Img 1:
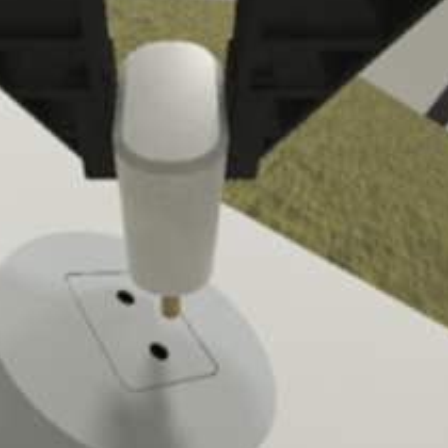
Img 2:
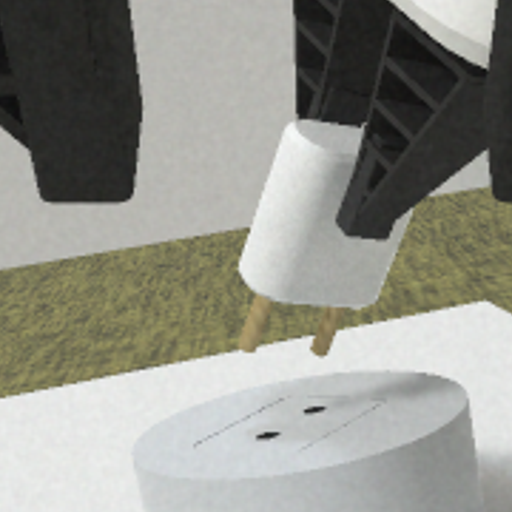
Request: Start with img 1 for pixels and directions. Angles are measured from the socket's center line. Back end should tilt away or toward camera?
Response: away

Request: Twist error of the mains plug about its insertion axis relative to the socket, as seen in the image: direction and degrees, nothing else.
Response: clockwise 28.7°

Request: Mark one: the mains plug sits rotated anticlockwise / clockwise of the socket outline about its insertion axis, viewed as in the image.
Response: clockwise

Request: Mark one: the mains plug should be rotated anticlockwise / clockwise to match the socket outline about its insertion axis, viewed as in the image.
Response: anticlockwise

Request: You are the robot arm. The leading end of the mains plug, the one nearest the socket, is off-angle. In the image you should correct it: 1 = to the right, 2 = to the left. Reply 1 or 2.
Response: 2

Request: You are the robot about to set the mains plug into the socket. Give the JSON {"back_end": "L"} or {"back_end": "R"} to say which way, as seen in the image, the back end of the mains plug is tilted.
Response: {"back_end": "L"}

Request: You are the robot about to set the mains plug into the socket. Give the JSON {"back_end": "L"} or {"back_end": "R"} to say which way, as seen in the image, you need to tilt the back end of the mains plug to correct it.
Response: {"back_end": "R"}
